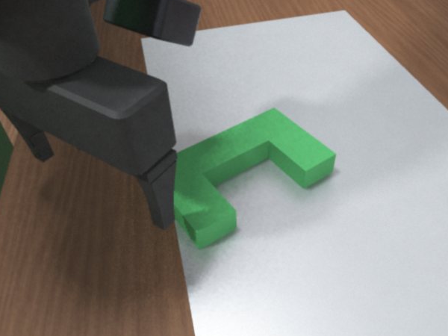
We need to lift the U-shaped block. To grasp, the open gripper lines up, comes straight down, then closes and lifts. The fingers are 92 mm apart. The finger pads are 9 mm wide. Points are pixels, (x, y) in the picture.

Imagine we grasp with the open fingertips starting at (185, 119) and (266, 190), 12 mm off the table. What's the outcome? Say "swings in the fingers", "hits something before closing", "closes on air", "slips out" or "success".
success
